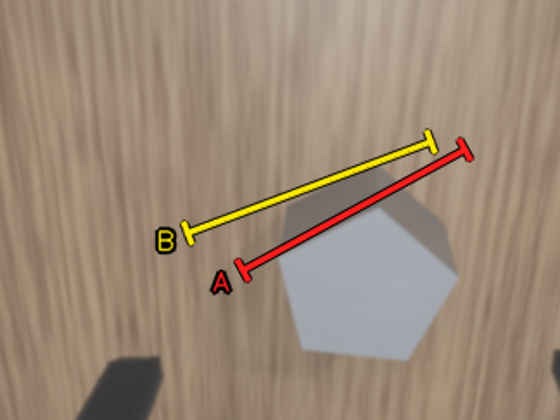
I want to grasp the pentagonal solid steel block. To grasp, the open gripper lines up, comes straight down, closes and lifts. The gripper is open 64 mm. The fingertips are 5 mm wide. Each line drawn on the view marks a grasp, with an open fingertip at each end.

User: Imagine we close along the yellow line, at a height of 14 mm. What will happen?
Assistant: The fingers miss it, and close on air.
